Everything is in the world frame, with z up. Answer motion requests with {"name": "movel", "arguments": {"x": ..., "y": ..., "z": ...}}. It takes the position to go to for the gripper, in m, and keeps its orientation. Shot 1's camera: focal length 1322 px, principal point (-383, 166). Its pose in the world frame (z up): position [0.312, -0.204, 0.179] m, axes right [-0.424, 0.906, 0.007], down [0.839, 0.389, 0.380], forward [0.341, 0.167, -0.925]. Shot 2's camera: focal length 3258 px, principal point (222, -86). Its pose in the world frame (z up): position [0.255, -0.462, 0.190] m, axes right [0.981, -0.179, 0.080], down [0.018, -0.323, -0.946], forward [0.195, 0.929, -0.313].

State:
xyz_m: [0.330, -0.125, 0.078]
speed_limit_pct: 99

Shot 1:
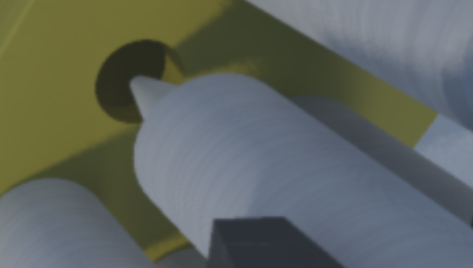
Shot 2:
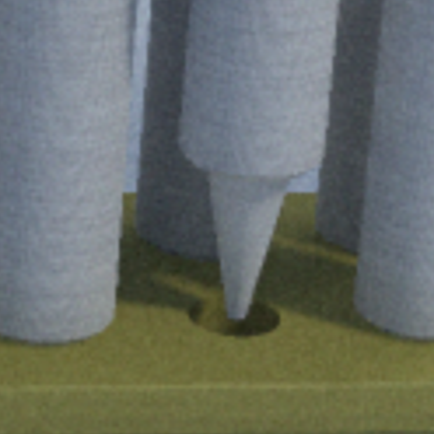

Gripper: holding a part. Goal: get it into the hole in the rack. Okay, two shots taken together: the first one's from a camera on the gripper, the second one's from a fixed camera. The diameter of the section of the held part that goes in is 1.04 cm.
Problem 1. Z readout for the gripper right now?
0.078 m
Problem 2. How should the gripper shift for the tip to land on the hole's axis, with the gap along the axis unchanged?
{"name": "movel", "arguments": {"x": 0.330, "y": -0.125, "z": 0.078}}
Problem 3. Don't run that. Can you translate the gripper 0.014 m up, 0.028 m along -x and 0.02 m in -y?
{"name": "movel", "arguments": {"x": 0.302, "y": -0.145, "z": 0.092}}
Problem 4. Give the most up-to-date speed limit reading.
99%
